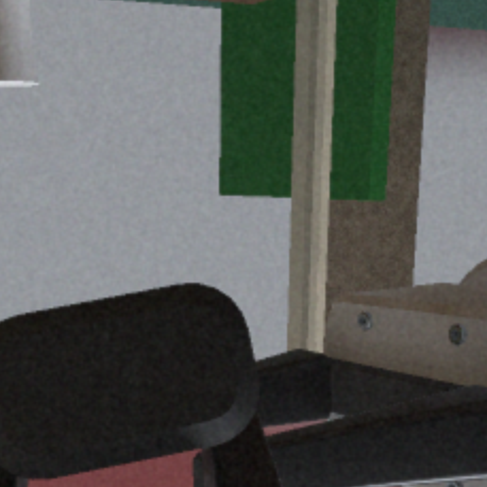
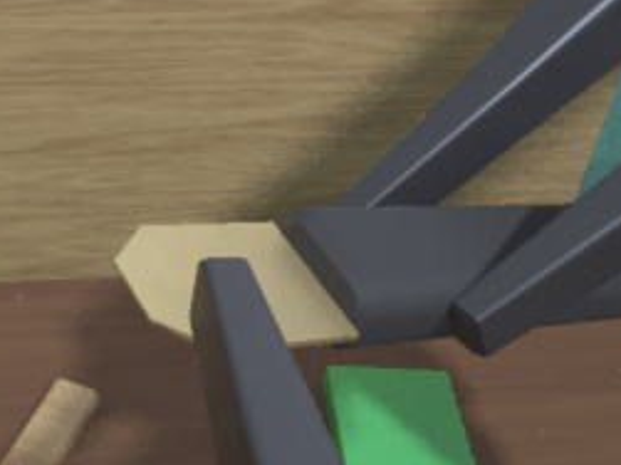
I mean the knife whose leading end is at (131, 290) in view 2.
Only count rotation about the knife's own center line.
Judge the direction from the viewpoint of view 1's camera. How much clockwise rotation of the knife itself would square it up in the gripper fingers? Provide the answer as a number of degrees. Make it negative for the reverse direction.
11
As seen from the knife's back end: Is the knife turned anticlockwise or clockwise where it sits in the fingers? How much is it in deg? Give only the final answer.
anticlockwise, 11 degrees
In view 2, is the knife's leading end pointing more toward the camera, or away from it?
toward
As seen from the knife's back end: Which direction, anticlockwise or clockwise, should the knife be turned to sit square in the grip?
clockwise
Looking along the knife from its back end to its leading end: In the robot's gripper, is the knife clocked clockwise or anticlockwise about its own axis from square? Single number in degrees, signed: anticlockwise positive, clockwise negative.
11
